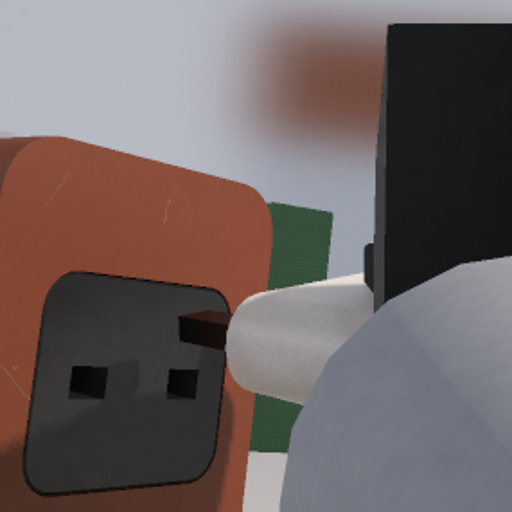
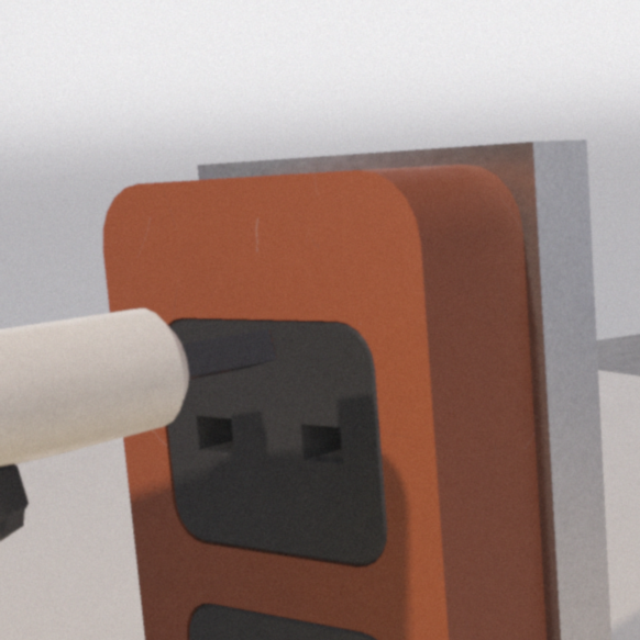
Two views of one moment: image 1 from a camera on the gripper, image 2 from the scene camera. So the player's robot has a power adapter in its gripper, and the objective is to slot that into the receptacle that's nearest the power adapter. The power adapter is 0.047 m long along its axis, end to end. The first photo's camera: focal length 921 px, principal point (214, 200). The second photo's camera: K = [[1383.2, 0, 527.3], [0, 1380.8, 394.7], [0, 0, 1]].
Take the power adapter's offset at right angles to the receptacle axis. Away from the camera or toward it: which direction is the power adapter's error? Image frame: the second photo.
Toward the camera.

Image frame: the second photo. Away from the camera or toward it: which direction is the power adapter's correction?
Away from the camera.

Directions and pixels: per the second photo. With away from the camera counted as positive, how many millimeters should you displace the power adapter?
10 mm

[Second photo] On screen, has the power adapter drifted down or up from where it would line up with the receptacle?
Up

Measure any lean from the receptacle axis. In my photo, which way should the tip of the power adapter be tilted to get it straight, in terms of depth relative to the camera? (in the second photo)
Away from the camera

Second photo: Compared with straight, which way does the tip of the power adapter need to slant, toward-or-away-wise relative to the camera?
Away from the camera

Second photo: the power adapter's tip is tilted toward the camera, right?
yes

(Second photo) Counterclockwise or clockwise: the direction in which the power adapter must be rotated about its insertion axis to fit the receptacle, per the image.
clockwise

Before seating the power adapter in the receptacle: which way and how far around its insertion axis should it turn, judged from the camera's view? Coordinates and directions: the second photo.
clockwise 13°

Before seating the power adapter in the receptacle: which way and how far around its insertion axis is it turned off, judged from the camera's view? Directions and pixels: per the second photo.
counterclockwise 13°
